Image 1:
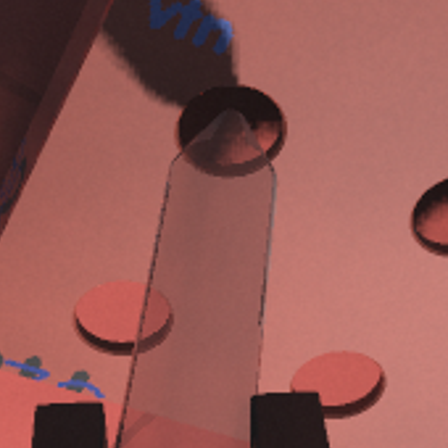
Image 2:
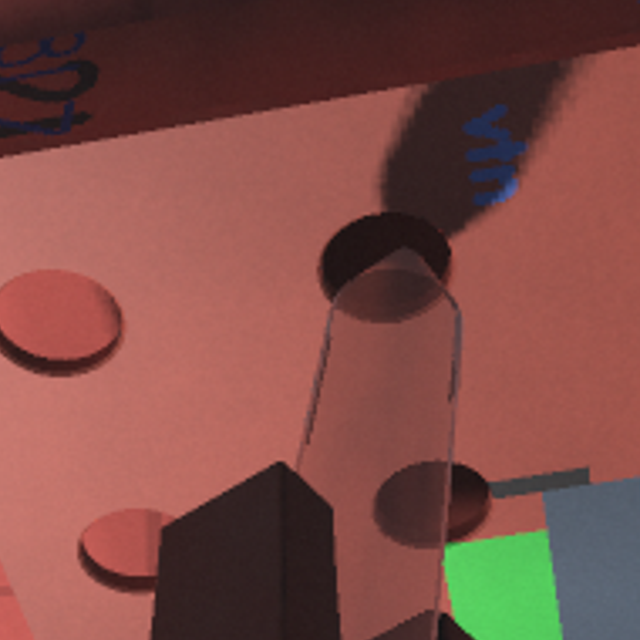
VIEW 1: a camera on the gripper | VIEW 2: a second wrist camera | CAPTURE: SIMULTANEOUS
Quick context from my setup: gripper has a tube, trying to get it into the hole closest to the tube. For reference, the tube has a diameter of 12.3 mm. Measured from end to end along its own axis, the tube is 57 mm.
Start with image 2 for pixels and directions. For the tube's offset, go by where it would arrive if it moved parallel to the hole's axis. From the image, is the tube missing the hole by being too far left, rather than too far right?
No

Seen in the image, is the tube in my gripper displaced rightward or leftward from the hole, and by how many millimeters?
Rightward, 1.8 mm

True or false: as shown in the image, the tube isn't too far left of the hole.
True

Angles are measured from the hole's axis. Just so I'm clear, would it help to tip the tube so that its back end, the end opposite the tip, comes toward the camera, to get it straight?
No

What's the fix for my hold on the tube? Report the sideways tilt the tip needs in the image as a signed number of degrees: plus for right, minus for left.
-9°

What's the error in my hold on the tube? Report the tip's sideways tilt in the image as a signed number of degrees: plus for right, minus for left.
9°

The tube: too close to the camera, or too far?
Too close

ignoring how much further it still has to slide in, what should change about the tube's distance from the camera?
make it farther

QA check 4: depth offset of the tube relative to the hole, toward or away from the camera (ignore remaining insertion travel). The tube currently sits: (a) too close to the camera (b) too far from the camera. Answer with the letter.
a
